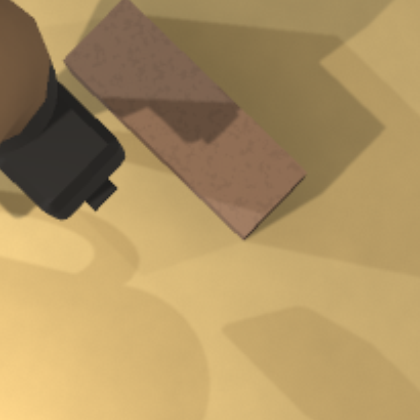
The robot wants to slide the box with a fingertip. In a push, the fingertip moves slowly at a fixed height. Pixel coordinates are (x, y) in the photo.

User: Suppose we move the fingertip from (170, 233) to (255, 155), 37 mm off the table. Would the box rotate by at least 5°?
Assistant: Yes
